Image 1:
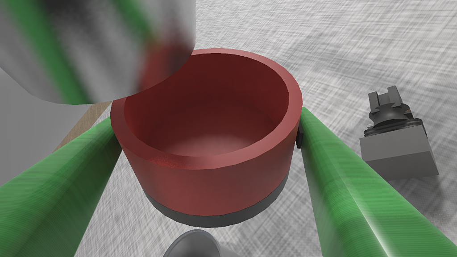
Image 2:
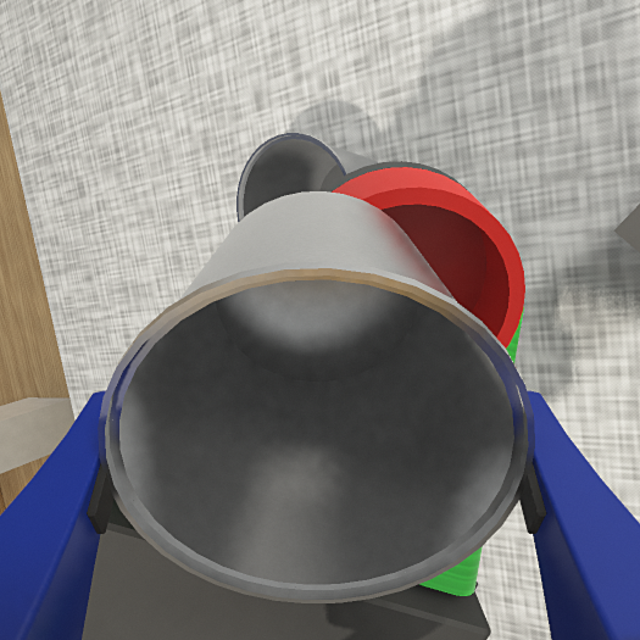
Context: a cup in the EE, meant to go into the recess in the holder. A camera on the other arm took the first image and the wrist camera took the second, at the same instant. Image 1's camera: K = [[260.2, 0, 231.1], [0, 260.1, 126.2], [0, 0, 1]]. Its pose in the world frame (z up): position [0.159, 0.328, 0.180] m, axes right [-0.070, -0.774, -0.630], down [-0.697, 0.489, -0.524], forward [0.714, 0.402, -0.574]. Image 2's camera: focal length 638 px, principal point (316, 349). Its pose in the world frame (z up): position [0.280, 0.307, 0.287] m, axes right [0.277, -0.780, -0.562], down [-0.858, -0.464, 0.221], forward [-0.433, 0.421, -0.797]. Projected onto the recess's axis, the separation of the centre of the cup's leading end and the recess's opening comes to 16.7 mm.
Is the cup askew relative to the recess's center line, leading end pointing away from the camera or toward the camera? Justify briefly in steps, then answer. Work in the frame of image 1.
Leading end at (111, 45)
10 mm back along its center line: (96, 9)
If it were straight, that would be at (97, 8)
The difference has a component of 1.1 px toward the camera
At about 1.39 px/mm, that's 1.1 / 1.39 = 0.8 mm
Its tail end leans asin(0.8 / 10) = 5° that way, so its leading end points away from the camera
So: Away

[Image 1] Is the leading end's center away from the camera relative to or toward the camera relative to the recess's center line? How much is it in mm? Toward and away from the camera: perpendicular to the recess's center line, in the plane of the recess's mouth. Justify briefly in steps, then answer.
Image 1: leading end at (111, 45), recess at (207, 93)
Image 2: leading end at (317, 295), recess at (407, 305)
Let g be the gap along the axis, d the offset away from image 1's camera, and s the offset to the right in image 1
s ≈ -23.6 mm
In image 1 it looks 16.3 mm out along the axis: 0.8 g + 0.59 d + 0.1 s = 16.3
In image 2 it looks -9.2 mm out along the axis: 0.42 g - 0.83 d + 0.37 s = -9.2
Solving: g = 16.7 mm, d = 9.0 mm
So: Away, 9.0 mm
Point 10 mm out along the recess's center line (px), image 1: (203, 65)
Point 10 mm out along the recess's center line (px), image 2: (413, 321)
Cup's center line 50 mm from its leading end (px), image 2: (316, 440)
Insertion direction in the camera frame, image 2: [-0.02, -0.46, 0.89]
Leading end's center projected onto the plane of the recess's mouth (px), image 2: (315, 269)
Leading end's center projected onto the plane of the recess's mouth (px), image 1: (129, 93)
